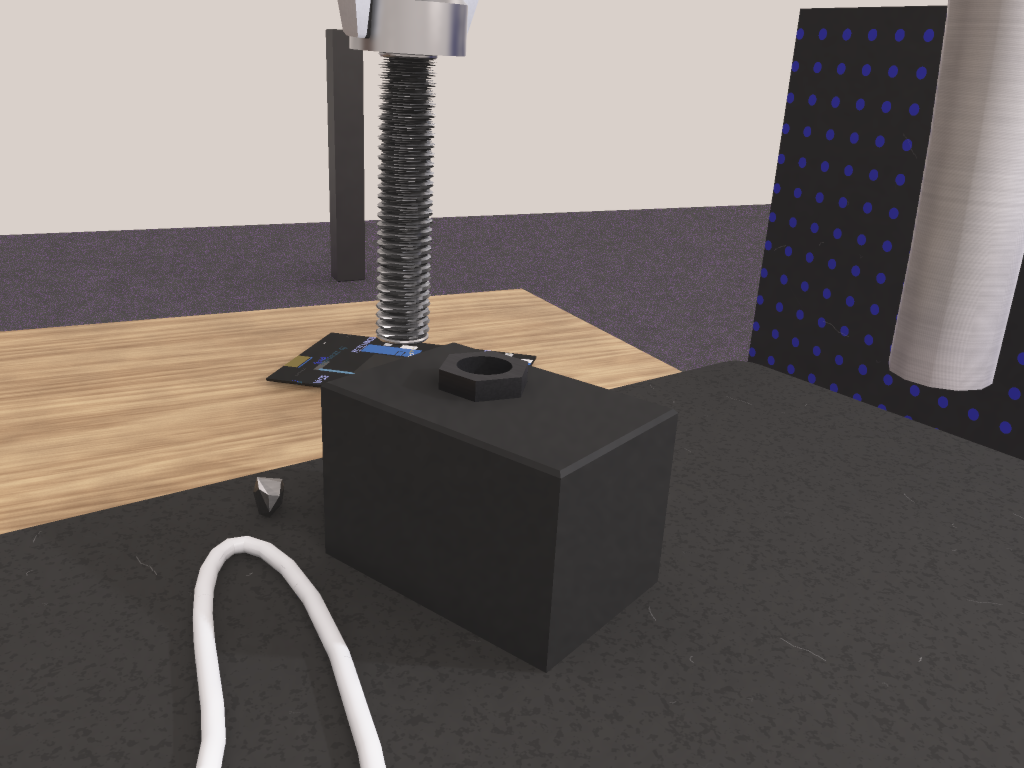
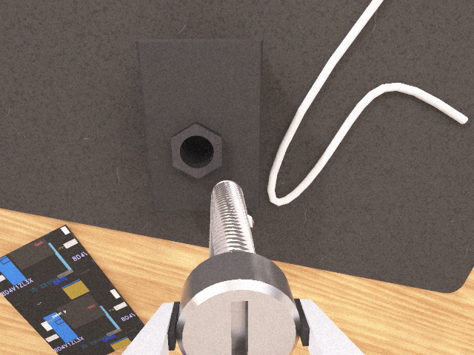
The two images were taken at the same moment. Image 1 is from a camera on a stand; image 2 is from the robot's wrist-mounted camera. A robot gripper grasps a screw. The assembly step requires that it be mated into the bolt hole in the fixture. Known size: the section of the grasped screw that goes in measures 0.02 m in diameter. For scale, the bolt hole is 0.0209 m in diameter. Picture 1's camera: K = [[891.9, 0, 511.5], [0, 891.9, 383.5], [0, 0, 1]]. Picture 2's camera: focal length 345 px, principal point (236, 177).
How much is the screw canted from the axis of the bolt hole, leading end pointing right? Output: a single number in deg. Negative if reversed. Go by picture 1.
-1

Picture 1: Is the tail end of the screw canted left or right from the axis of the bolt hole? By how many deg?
1° right

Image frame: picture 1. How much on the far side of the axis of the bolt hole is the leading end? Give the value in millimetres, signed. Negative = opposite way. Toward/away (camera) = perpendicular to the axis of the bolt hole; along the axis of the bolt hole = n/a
3.6

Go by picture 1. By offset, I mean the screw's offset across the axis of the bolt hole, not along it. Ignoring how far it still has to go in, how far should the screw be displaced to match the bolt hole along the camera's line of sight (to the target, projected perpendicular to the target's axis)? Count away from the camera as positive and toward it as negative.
-3.6 mm

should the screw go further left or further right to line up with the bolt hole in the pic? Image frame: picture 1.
further right

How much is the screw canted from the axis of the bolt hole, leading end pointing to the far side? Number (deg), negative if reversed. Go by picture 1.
1
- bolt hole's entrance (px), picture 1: (484, 365)
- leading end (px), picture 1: (402, 337)
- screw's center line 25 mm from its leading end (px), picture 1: (403, 271)
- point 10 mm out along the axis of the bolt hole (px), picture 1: (485, 339)
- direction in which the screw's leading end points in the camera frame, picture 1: [-0.06, 0.93, 0.36]
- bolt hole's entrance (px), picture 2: (196, 152)
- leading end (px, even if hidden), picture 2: (227, 194)
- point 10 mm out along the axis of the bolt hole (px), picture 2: (196, 156)
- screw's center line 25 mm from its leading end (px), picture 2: (228, 211)
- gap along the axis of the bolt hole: 8.9 mm
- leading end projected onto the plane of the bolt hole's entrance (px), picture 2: (226, 189)
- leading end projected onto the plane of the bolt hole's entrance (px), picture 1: (402, 360)
